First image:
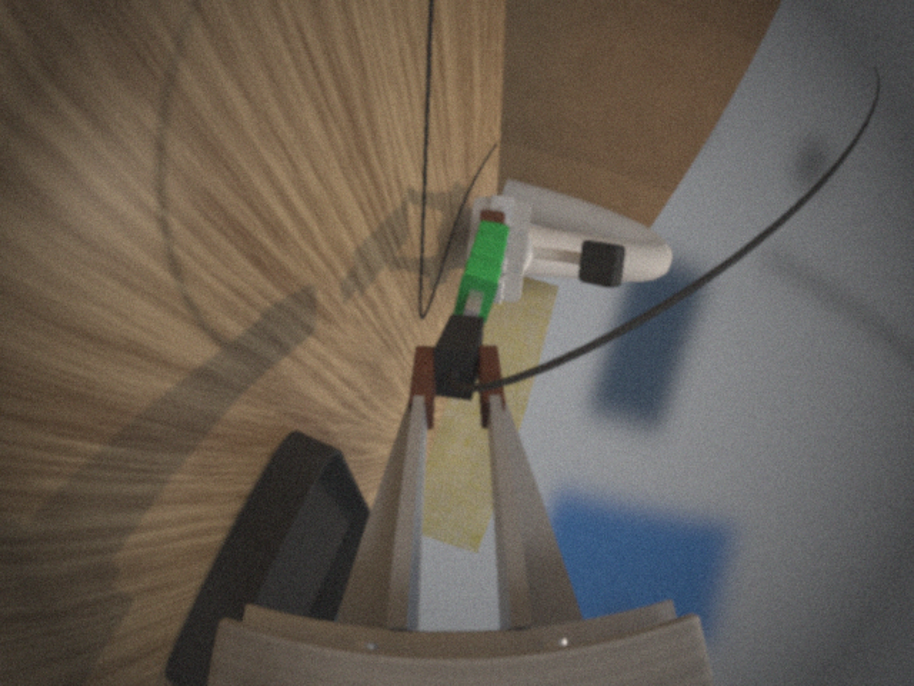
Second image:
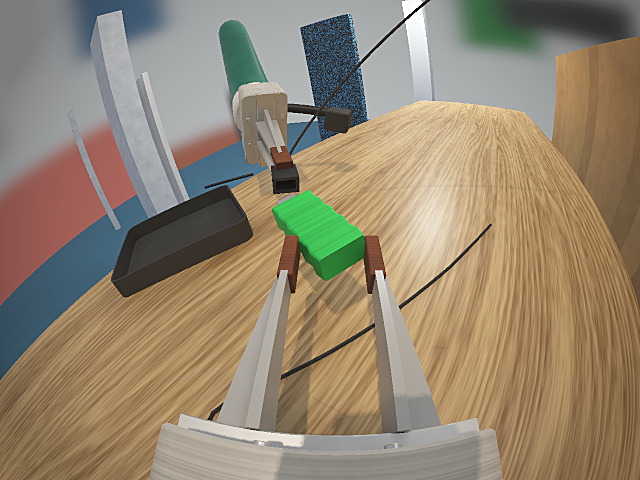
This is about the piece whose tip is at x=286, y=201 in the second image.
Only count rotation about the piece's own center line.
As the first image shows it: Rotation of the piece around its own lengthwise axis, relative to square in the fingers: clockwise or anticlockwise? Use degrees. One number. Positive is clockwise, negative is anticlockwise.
+11
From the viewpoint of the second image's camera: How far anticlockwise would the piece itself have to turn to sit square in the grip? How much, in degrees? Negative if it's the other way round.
-11
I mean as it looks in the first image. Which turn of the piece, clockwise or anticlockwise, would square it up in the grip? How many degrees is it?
11° anticlockwise
